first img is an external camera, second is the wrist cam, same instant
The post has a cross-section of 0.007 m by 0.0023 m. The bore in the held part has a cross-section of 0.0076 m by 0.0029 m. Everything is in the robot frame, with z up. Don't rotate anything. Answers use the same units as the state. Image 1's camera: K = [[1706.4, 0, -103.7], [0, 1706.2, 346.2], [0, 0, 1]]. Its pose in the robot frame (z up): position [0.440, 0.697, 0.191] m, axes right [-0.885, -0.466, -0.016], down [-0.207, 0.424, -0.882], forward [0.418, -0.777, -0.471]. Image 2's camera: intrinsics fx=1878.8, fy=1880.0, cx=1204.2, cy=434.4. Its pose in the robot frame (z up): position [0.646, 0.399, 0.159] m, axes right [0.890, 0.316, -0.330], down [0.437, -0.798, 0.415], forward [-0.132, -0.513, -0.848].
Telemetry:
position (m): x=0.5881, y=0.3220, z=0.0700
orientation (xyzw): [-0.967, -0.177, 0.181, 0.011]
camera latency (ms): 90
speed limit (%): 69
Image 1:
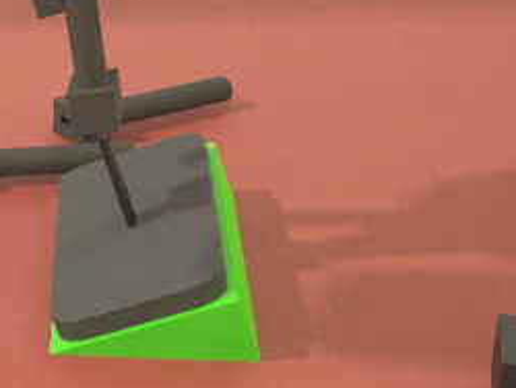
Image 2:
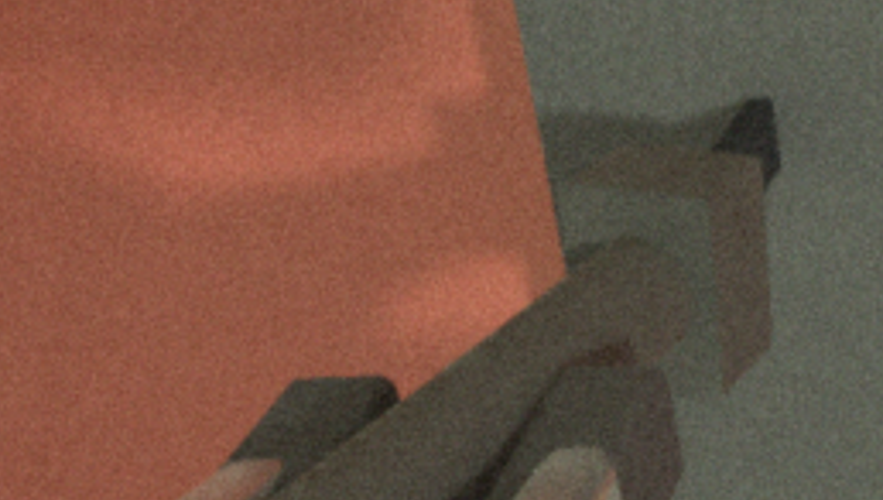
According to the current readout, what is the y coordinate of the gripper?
0.3220
